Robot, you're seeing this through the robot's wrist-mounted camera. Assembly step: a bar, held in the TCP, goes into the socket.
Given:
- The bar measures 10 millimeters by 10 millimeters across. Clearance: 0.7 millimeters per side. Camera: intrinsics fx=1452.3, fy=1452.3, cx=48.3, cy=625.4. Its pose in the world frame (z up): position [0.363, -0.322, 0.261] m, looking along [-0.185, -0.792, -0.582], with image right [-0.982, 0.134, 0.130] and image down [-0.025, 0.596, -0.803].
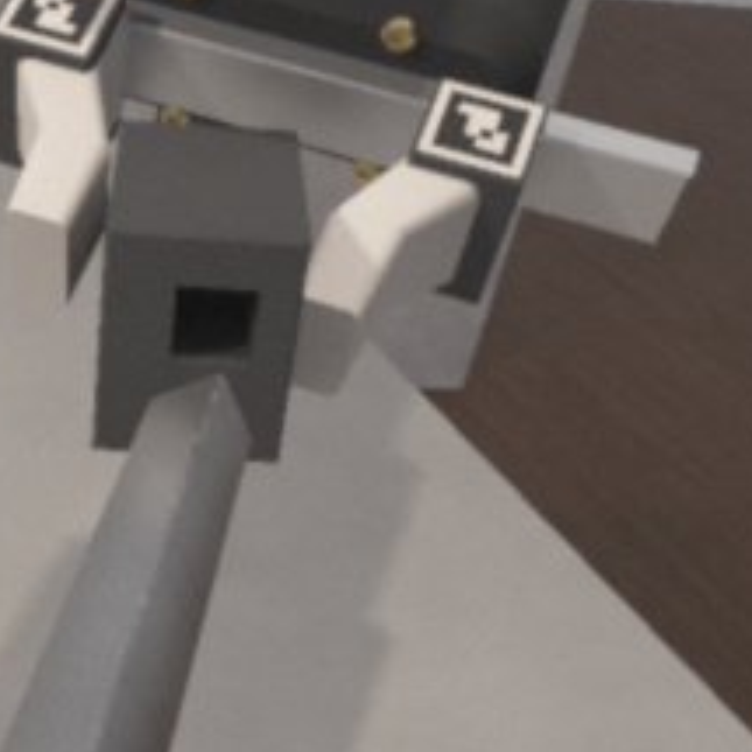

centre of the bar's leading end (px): [200, 421]
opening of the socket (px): [214, 327]
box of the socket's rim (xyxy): [168, 285, 261, 368]
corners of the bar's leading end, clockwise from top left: [148, 400], [221, 371], [253, 442], [180, 468]
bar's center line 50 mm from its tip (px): [131, 623]
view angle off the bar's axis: 24 degrees
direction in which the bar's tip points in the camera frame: [0.22, -0.50, 0.83]
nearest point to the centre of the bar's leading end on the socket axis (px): [214, 407]
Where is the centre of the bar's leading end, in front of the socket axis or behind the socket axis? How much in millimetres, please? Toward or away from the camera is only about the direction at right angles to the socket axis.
behind, 1.9 mm
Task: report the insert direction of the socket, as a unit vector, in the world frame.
[-0.22, -0.97, 0.03]
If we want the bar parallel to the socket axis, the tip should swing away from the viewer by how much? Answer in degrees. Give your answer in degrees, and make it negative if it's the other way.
-6
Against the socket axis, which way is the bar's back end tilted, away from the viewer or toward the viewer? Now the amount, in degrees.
toward, 6 degrees
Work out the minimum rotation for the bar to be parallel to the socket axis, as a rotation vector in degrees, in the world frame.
[-5, 1, 8]
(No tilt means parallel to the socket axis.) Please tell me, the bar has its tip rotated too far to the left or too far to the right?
Too far to the right.
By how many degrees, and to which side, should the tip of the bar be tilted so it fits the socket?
7° to the left
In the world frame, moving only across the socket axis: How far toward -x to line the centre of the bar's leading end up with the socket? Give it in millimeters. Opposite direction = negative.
1.2
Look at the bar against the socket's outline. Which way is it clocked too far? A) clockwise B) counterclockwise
B
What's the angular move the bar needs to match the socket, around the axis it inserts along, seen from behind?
30 degrees clockwise
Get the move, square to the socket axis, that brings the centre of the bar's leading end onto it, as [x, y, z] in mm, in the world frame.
[-1.2, 0.3, 2.2]
